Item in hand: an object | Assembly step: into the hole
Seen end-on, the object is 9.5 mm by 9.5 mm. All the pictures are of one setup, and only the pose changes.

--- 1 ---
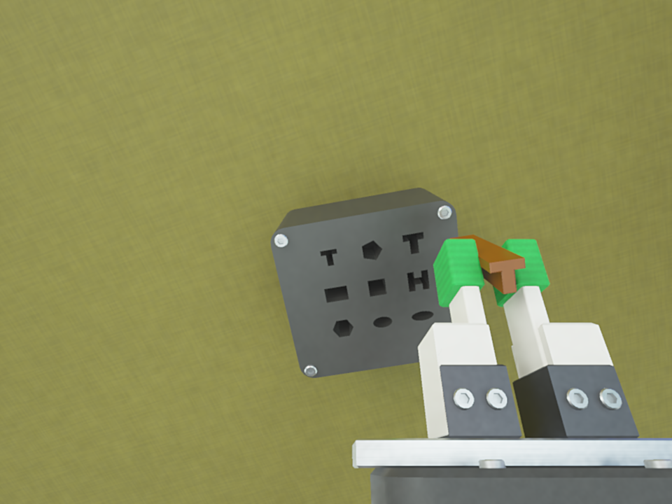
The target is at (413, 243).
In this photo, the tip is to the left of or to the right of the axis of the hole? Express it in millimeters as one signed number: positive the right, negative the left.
15

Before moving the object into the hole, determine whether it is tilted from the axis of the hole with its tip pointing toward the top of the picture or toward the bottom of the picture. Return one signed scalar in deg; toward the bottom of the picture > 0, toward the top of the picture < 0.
7
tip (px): (462, 247)
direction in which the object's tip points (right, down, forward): [0.08, -0.18, 0.98]

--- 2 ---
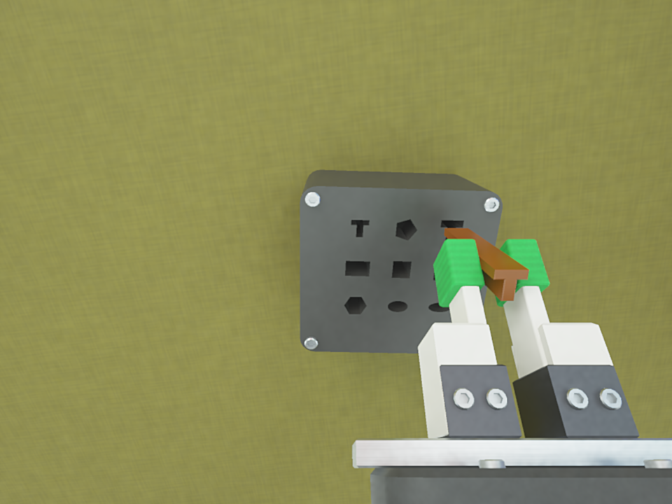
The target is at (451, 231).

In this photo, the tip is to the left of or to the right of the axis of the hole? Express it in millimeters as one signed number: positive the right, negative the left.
-2

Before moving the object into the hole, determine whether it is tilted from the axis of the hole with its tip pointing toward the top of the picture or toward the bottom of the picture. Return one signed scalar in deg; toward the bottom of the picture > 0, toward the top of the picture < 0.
4
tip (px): (455, 239)
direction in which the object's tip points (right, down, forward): [0.00, -0.29, 0.96]

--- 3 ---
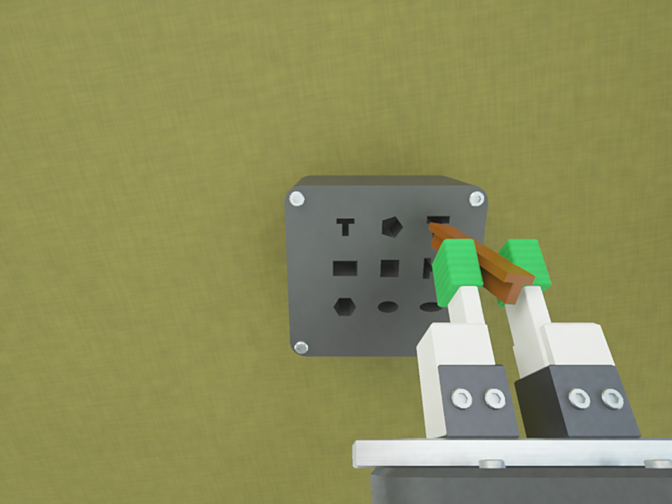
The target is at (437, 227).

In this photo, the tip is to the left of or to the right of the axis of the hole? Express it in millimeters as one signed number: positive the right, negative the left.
-3

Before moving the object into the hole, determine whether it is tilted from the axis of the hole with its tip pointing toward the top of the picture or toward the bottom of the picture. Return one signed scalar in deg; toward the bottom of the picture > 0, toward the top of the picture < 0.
-4
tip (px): (437, 234)
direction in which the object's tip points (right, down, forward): [-0.20, -0.35, 0.92]

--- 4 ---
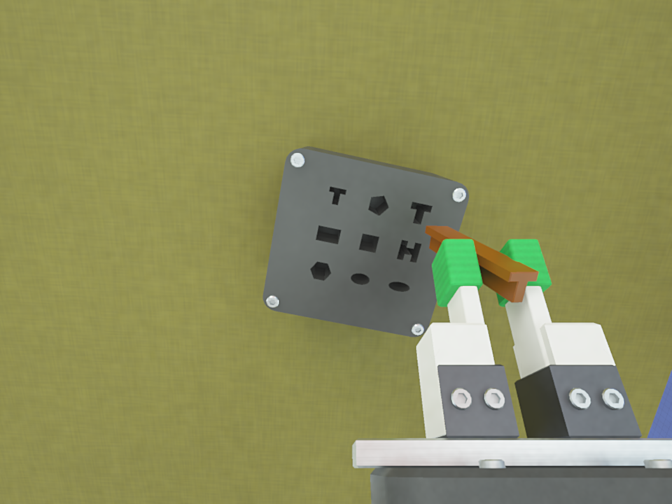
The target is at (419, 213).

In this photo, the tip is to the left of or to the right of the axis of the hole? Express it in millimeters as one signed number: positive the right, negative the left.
0

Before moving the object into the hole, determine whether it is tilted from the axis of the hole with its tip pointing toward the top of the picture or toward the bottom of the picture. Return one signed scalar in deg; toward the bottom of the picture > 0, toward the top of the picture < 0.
-2
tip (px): (434, 237)
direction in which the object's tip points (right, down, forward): [-0.25, -0.32, 0.91]

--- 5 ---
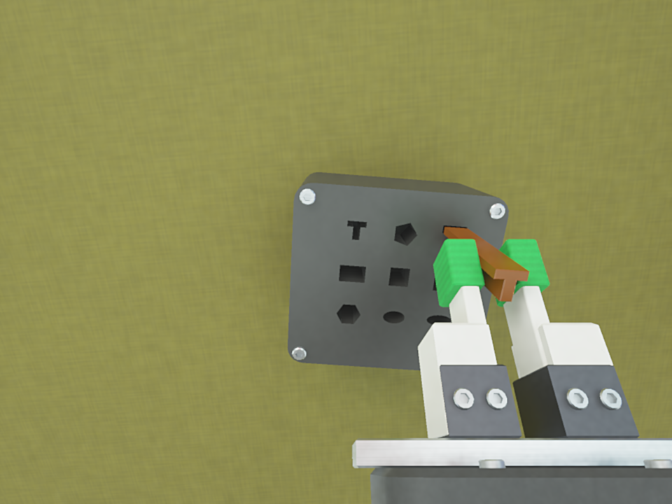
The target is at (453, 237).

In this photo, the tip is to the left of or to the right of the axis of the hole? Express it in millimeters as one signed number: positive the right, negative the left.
0

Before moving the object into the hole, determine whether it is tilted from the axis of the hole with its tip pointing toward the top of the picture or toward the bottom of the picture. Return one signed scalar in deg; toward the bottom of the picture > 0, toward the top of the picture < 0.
0
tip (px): (454, 238)
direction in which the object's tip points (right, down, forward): [0.00, -0.30, 0.95]

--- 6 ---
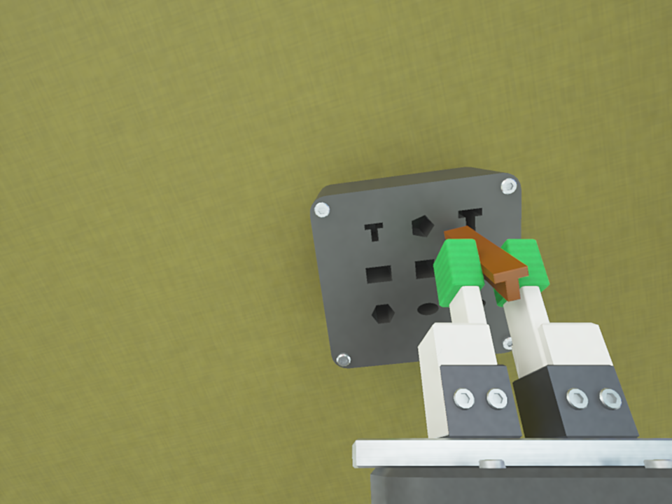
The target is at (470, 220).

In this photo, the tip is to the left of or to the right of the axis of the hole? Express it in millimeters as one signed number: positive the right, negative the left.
-6

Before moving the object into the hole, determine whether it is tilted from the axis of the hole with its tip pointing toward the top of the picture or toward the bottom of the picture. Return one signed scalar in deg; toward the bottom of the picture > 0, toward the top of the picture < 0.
-1
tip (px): (457, 239)
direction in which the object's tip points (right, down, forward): [0.00, -0.29, 0.96]

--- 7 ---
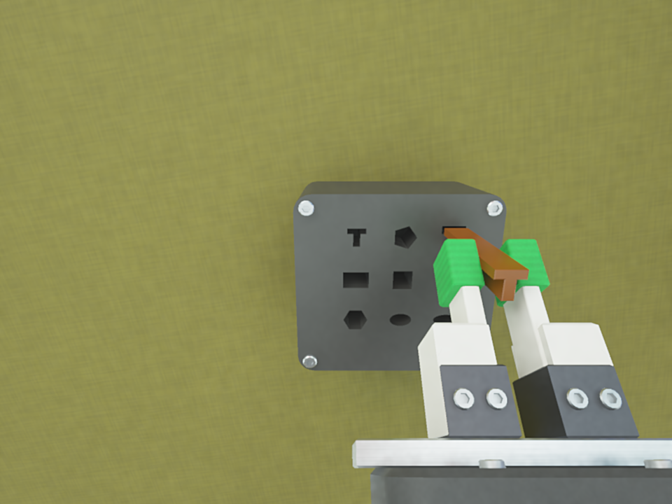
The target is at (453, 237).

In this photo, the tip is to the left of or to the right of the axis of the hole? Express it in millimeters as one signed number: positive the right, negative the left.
0

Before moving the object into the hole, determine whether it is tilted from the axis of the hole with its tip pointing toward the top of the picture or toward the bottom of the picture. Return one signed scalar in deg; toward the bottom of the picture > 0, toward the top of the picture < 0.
0
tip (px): (455, 239)
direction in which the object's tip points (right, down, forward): [0.00, -0.29, 0.96]

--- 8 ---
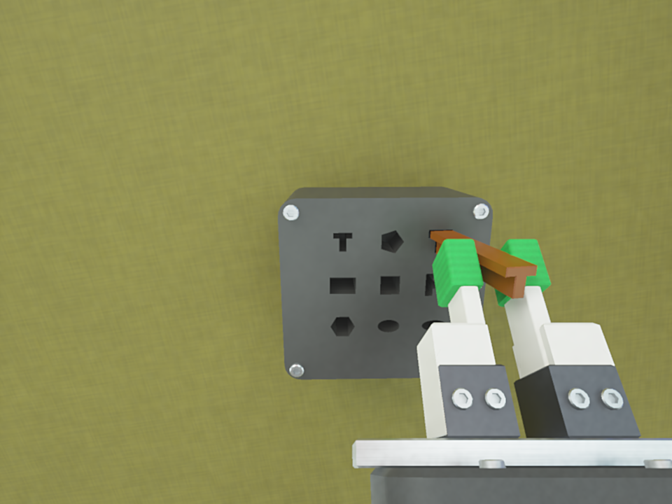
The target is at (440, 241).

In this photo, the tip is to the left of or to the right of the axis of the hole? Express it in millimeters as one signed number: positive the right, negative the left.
0

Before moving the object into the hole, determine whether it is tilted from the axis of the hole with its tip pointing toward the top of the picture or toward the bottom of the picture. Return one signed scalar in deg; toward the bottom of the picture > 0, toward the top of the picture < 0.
0
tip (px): (440, 242)
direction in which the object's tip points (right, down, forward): [-0.18, -0.25, 0.95]
